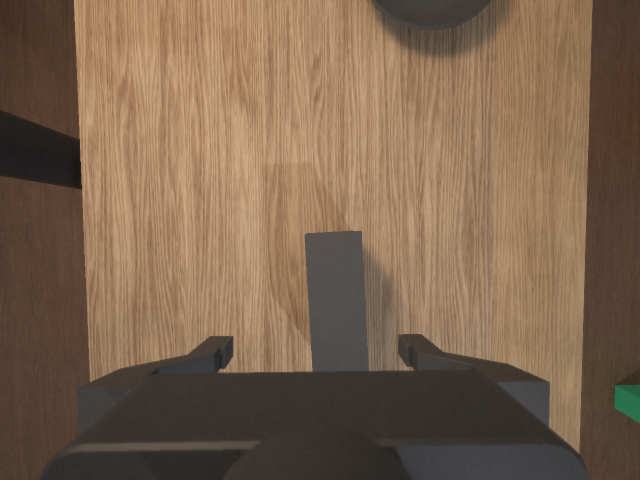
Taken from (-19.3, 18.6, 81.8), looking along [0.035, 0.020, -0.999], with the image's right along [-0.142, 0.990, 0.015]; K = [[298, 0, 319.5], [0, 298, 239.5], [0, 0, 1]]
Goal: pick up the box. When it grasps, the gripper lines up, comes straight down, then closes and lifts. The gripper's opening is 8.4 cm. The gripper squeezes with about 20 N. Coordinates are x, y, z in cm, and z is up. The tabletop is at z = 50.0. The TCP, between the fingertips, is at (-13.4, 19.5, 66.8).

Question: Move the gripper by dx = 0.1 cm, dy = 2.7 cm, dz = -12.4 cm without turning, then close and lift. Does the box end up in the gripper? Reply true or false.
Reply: true

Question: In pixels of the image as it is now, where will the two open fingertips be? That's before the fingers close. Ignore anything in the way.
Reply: (298, 297) and (389, 297)

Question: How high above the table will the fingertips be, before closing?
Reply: 4.4 cm
